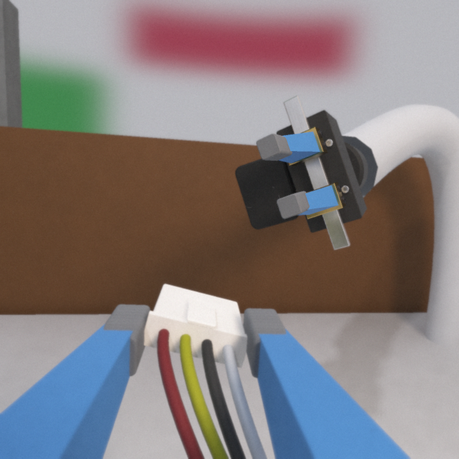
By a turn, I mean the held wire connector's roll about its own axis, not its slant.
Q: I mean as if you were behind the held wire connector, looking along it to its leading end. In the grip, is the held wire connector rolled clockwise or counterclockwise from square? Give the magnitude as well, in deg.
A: Clockwise, 12.8 degrees
